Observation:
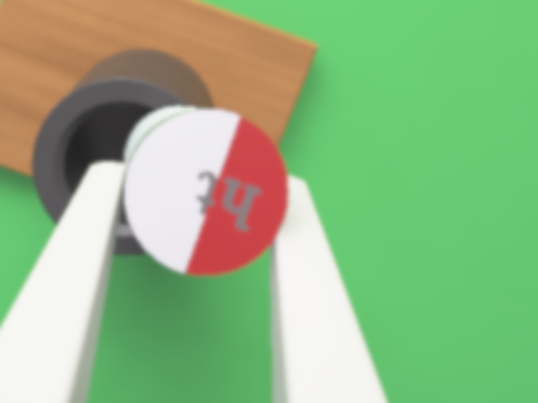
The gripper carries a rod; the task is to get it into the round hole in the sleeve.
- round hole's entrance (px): (122, 169)
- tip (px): (178, 160)
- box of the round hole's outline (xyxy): [61, 109, 184, 227]
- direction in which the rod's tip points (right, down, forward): [-0.07, 0.02, 1.00]
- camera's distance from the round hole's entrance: 18.6 cm
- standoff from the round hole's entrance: 4 mm
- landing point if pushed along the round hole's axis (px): (179, 155)
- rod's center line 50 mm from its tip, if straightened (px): (163, 244)
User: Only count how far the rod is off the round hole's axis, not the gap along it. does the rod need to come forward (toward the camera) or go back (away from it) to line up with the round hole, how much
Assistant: back, 7 mm
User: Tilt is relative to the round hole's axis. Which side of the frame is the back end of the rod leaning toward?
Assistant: Right
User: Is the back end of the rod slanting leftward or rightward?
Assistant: It slants rightward.
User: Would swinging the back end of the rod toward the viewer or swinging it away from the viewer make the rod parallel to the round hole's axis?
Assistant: away
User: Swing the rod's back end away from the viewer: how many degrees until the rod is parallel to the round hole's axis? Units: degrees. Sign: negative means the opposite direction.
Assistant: 13
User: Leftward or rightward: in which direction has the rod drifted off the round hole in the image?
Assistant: Rightward
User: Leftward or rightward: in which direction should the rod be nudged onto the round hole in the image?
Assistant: Leftward
